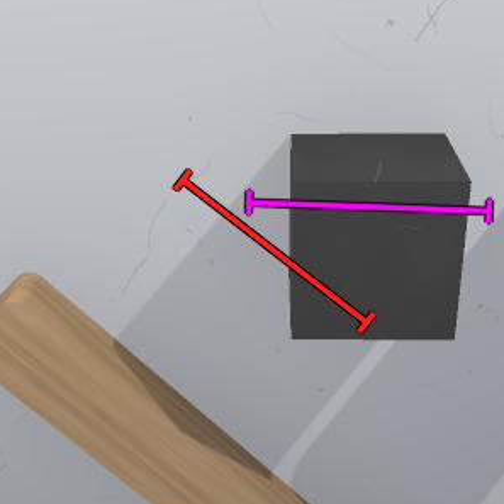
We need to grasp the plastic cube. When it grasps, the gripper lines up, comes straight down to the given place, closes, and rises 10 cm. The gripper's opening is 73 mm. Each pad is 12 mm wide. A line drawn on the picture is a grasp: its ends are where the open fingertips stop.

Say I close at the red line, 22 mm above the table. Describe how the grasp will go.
A finger hits the plastic cube on the way in.
